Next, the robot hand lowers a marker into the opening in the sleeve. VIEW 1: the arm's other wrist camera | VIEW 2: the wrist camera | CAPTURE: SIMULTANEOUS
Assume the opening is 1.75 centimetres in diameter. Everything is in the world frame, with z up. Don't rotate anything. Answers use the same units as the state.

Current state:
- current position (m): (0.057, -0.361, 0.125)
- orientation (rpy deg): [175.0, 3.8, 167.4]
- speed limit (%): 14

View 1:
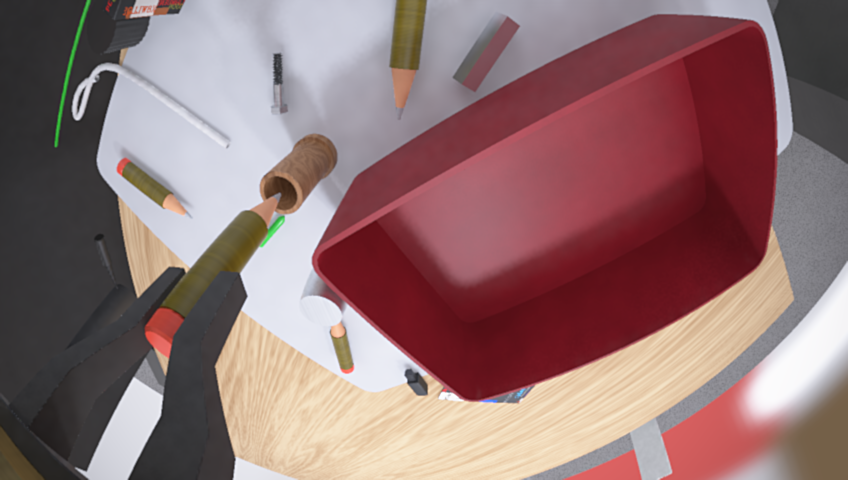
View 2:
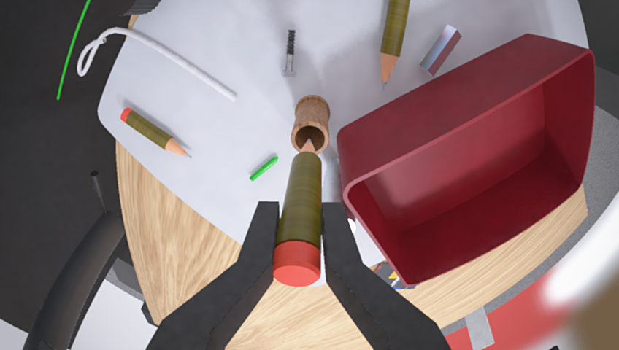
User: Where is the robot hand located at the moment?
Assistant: (0.057, -0.361, 0.125)
